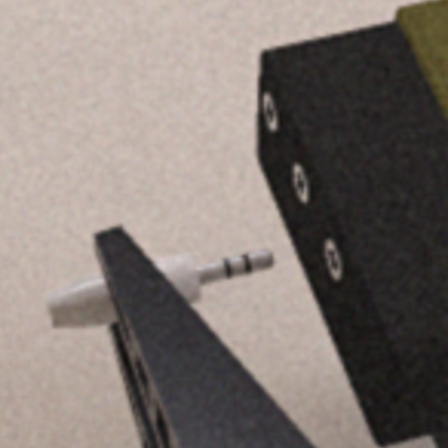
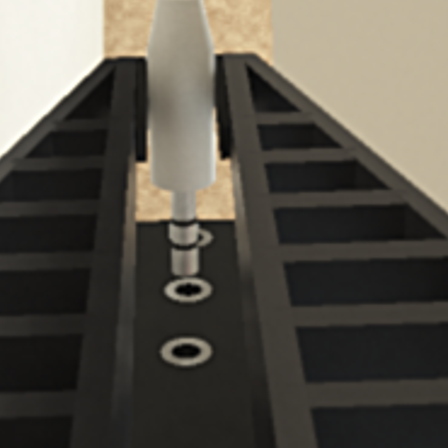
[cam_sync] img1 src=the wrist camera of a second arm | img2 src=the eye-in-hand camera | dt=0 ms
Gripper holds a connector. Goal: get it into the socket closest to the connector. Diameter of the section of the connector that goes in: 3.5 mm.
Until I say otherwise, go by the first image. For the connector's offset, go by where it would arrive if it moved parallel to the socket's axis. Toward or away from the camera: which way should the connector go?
Toward the camera
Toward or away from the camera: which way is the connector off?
Away from the camera
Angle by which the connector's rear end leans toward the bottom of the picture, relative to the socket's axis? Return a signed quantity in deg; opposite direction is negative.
0
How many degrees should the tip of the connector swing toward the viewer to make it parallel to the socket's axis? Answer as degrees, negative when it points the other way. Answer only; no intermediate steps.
0
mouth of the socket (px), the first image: (333, 259)
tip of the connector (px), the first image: (271, 258)
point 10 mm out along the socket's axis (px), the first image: (278, 273)
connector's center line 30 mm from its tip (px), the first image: (103, 298)
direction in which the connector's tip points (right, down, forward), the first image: [0.95, -0.25, 0.18]
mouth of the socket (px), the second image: (186, 351)
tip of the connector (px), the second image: (184, 273)
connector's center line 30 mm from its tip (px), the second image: (180, 65)
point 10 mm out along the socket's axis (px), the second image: (184, 285)
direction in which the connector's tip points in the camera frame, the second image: [0.02, 0.96, 0.29]
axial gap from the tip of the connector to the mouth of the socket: 10.0 mm
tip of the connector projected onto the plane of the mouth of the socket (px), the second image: (186, 338)
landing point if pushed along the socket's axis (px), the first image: (326, 244)
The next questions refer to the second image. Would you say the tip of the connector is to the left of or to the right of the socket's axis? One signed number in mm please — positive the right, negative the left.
0.1
